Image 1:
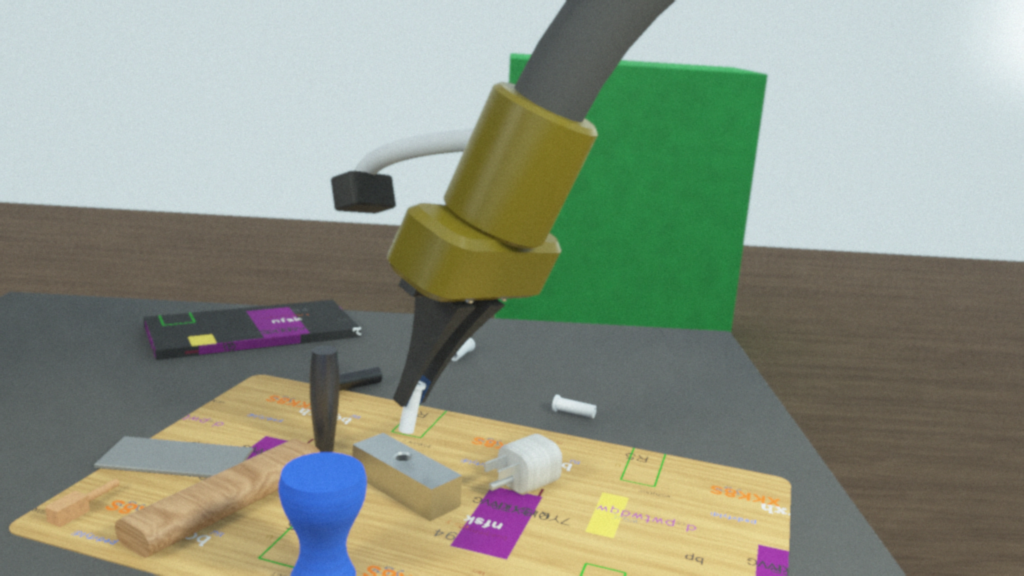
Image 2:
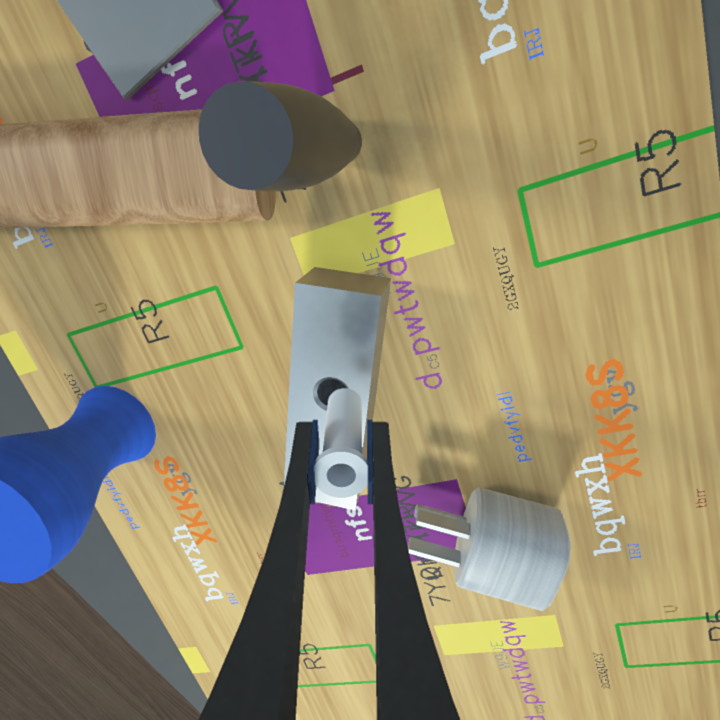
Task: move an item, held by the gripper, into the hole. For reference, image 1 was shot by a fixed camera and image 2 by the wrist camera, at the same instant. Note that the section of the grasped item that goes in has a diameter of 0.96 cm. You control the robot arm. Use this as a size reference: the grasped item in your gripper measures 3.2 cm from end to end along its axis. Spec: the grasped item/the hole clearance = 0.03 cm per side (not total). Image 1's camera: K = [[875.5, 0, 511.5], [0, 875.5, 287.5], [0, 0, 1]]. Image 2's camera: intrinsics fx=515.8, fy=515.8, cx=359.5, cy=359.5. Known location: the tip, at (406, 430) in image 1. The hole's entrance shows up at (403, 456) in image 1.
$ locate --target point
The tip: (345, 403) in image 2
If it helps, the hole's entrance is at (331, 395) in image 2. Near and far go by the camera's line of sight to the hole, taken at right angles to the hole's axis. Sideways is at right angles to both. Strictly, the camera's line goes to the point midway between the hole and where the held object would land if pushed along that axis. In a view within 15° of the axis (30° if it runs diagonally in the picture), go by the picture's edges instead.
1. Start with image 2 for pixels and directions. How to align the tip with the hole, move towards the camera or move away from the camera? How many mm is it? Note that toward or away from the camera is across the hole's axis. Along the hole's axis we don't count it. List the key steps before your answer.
Image 2: tip at (345, 403), hole at (331, 395)
Image 1: tip at (406, 430), hole at (403, 456)
Let g be the gap along the axis, d the offset away from image 2's camera, and s the offset to the right in image 2
s ≈ 4.6 mm
In image 2 it looks 0.3 mm out along the axis: 0.49 g + 0.87 d - 0.03 s = 0.3
In image 1 it looks 16.5 mm out along the axis: 0.88 g - 0.43 d + 0.18 s = 16.5
Solving: g = 14.2 mm, d = -7.5 mm
Answer: Away, 7.5 mm
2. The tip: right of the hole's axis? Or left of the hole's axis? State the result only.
Right
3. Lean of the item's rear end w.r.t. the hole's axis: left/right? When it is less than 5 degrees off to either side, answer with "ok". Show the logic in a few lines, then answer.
Tip at (345, 403)
30 mm back along its center line: (341, 469)
If it were straight, that would be at (317, 462)
The difference has a component of 24.6 px right
At about 4.36 px/mm, that's 24.6 / 4.36 = 5.6 mm
Its rear end leans asin(5.6 / 30) = 11° that way, so its tip points left
Answer: Right
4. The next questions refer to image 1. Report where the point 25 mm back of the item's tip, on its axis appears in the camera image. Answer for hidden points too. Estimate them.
(413, 394)
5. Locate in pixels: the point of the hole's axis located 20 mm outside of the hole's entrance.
(403, 428)
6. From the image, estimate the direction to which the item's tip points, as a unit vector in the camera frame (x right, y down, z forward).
[-0.21, 0.96, 0.17]
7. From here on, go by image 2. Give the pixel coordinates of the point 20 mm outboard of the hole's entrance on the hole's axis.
(314, 426)
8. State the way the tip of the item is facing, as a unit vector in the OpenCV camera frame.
[0.00, -0.43, 0.90]
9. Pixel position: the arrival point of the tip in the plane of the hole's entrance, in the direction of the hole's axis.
(354, 382)
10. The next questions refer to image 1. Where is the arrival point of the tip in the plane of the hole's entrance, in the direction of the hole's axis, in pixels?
(405, 450)
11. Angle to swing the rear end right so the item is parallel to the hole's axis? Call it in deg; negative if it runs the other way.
-9
